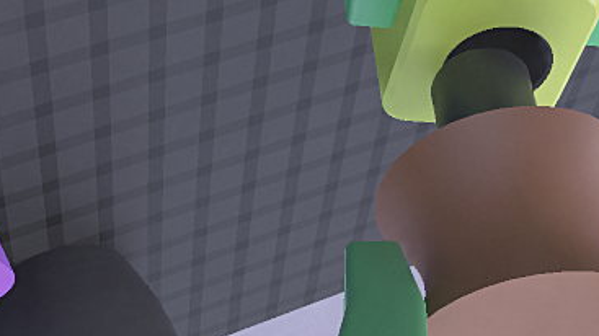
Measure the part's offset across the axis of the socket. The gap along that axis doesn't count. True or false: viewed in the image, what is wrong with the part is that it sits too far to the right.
False
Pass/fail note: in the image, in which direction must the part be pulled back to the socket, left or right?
Right
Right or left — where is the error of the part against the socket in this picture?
Left
